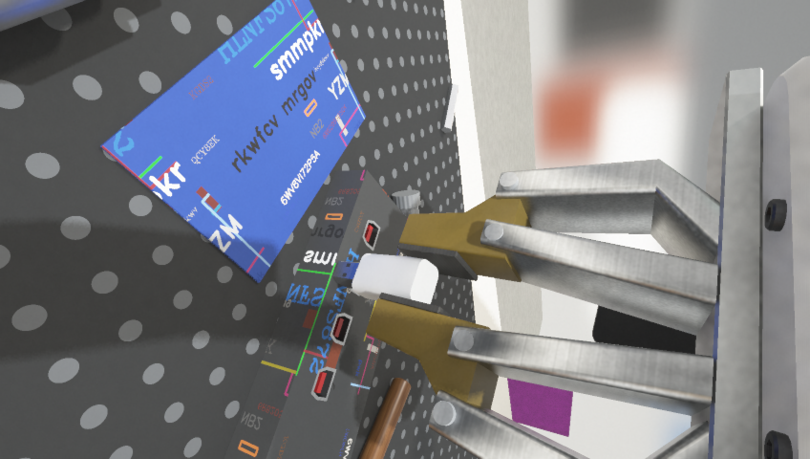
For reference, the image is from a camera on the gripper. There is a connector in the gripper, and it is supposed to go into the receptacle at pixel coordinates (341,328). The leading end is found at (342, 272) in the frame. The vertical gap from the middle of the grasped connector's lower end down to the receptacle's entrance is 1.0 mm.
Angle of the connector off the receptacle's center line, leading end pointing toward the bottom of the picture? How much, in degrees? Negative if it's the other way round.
-1

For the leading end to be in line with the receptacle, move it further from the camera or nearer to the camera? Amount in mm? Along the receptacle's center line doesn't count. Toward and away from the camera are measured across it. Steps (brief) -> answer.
Leading end at (342, 272), receptacle at (341, 328)
Gap along the axis ≈ 1.0 mm
Pushed straight in, it lands at (340, 272)
Its miss has a component of 11.6 px nearer to the camera
Scale that way ≈ 1.72 px/mm
Offset = 11.6 / 1.72 = 6.7 mm
Answer: 6.7 mm further

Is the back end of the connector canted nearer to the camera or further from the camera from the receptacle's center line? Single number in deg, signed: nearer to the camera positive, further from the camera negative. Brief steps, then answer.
If it were straight, the connector would be seen about 53° from end-on
It's seen about 41° from end-on
Its back end leans 53 - 41 = 12° nearer to the camera, so its leading end points further from the camera
Answer: 12

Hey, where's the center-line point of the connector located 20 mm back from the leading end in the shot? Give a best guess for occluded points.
(384, 278)

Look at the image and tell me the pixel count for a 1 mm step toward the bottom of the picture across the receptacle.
3.0

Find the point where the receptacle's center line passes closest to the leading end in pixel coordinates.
(343, 328)

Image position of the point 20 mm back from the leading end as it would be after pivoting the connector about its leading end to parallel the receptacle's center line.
(392, 279)
